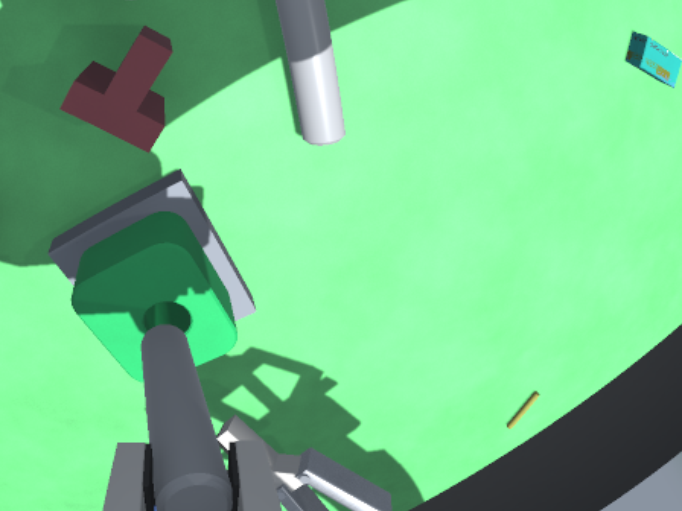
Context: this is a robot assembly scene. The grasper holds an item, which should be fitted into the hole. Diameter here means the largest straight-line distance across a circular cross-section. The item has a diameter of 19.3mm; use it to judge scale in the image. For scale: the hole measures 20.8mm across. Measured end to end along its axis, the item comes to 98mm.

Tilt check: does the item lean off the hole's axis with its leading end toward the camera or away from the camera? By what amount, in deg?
Away, 16.3 degrees
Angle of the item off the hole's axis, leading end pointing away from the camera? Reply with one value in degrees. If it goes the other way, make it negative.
16.3
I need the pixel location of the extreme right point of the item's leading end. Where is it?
(182, 343)
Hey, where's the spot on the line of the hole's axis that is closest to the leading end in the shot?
(168, 345)
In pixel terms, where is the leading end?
(164, 344)
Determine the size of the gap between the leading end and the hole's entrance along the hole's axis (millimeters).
16 mm
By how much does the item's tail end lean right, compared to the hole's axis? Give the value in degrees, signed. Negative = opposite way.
3.6
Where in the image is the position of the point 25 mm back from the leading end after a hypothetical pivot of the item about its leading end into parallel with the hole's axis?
(165, 387)
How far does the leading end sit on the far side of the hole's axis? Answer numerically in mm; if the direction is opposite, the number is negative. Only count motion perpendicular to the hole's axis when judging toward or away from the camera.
-1
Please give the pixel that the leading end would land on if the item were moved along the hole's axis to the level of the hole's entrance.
(163, 320)
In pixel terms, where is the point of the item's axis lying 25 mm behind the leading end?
(169, 372)
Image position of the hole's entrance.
(167, 322)
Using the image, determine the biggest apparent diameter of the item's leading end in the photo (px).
37 px
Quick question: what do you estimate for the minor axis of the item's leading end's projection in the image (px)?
34 px
